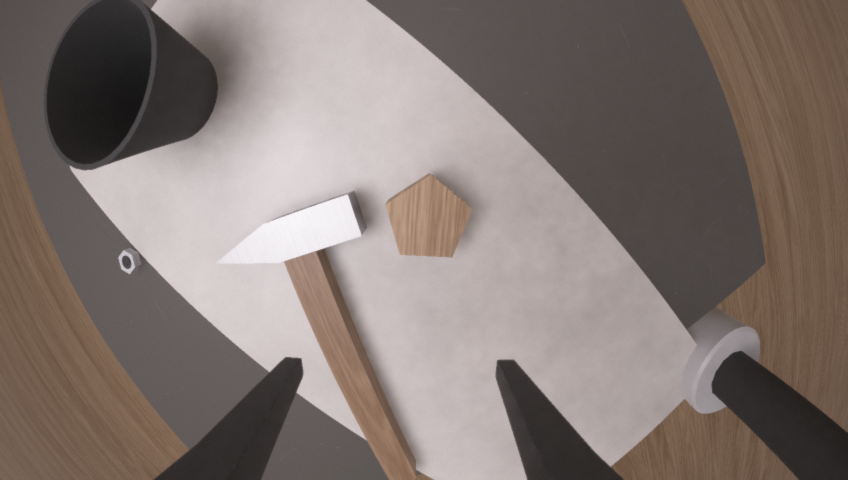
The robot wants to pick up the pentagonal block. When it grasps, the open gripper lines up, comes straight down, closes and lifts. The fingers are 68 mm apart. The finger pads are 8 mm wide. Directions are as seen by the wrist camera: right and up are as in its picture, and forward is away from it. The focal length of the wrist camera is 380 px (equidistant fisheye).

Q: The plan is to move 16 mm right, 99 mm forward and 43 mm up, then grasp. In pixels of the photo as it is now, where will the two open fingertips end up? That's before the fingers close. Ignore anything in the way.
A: (379, 242) and (493, 242)

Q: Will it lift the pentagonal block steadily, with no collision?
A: Yes
